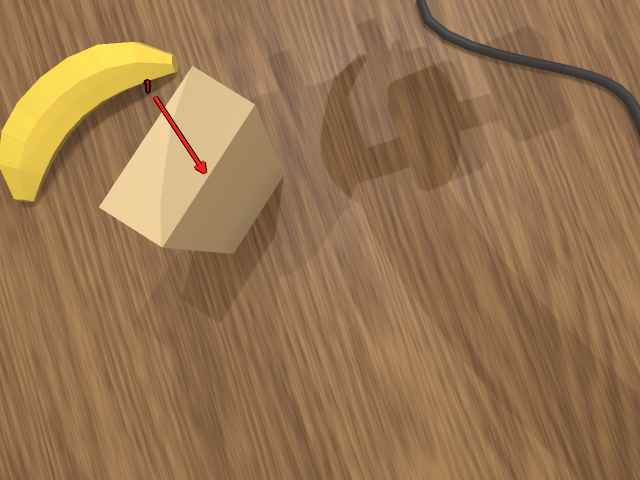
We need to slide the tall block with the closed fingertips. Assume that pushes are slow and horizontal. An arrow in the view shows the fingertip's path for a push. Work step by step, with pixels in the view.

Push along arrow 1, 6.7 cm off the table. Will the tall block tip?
Center of mass: (218, 186)
Path: (155, 97) to (204, 171)
The push is 6.7 cm up, and the edge of the base is 1.5 cm past the center of mass.
Tipping takes table friction over about 0.2, and most tables have more.
Answer: Yes.
